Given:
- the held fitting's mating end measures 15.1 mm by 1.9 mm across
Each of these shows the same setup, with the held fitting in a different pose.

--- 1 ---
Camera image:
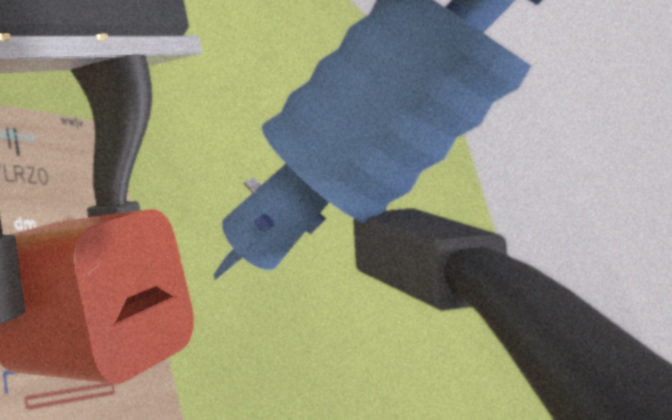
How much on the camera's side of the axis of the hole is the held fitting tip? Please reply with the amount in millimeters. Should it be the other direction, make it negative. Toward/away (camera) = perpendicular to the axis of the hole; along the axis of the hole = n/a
7

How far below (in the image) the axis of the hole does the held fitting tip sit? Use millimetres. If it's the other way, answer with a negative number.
-5

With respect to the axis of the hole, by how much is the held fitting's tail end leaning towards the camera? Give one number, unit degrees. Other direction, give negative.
-0.8
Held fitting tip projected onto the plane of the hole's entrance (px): x=122, y=276

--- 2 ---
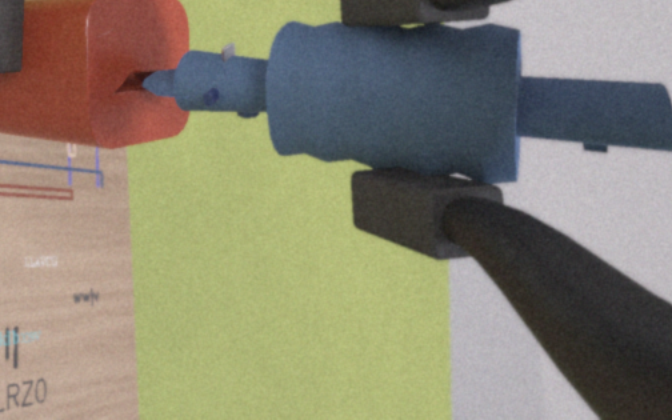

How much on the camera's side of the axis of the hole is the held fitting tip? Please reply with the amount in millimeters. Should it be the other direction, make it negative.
0

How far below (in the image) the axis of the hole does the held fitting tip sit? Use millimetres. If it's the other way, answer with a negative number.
-1

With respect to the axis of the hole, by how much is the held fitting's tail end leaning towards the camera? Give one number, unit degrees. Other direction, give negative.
-8.2
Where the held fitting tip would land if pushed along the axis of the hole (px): x=148, y=77

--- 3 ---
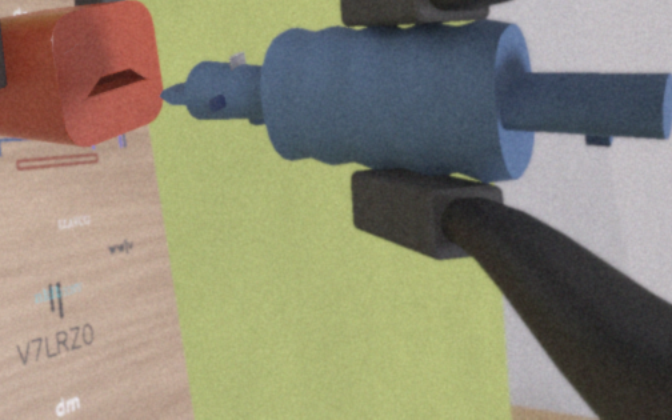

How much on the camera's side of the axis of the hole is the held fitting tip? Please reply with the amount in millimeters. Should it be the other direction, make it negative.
1

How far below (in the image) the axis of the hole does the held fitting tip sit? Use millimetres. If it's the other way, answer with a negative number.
2

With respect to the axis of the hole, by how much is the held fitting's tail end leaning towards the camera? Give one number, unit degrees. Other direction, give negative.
-2.5
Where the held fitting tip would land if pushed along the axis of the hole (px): x=115, y=87

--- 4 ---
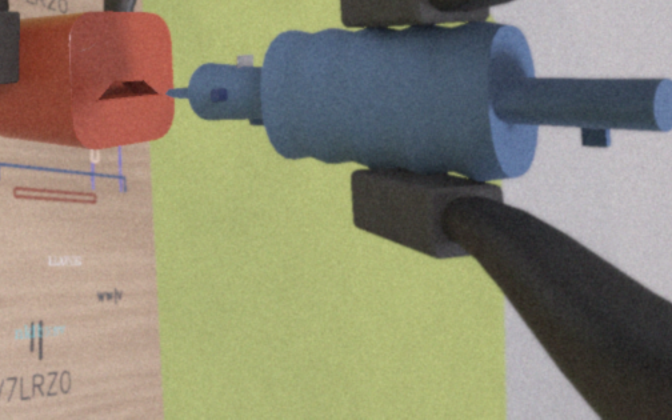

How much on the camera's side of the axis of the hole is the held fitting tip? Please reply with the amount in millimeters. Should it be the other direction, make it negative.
0

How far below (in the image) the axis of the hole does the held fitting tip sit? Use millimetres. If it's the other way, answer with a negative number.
0

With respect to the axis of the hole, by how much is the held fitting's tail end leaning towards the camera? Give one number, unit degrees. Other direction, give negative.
0.0
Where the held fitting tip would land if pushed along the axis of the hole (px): x=130, y=89

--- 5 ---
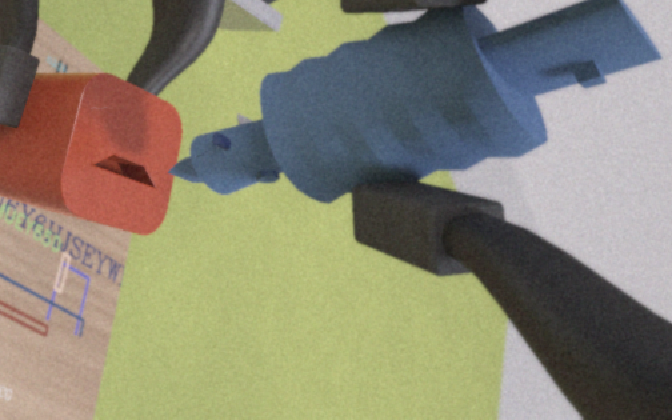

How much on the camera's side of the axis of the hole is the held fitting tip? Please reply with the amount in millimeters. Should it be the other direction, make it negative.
-3

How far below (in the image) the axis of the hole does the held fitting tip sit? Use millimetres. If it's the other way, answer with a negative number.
0

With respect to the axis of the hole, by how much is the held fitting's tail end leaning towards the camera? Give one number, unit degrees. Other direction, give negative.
-0.1
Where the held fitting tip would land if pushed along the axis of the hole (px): x=136, y=168

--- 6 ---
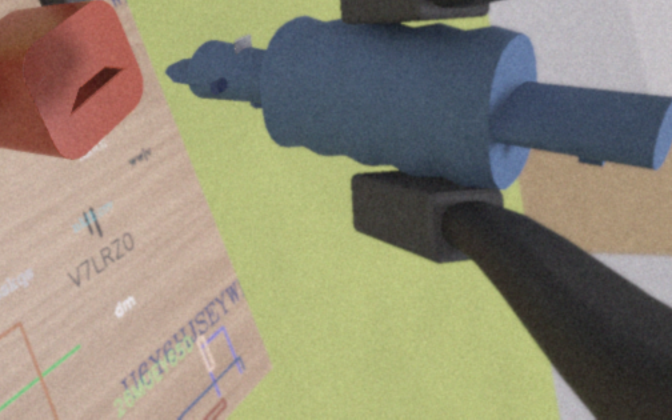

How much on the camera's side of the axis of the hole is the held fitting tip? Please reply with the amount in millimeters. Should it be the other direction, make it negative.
-1

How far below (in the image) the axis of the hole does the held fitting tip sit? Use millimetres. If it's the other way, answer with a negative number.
-5

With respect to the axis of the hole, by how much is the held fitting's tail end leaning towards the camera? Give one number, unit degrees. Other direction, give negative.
-0.7
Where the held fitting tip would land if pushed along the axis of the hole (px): x=98, y=65

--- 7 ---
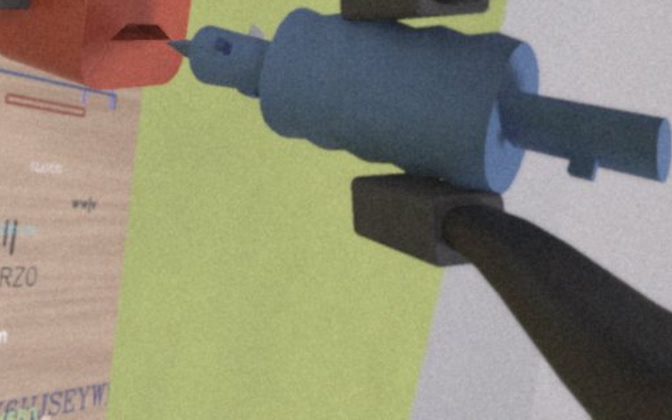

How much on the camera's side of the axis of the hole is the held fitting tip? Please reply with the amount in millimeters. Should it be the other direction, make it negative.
-1

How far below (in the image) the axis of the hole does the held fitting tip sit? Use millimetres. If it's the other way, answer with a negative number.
2

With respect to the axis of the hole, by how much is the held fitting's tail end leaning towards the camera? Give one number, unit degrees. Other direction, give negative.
-0.6
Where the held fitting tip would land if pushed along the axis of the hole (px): x=144, y=40
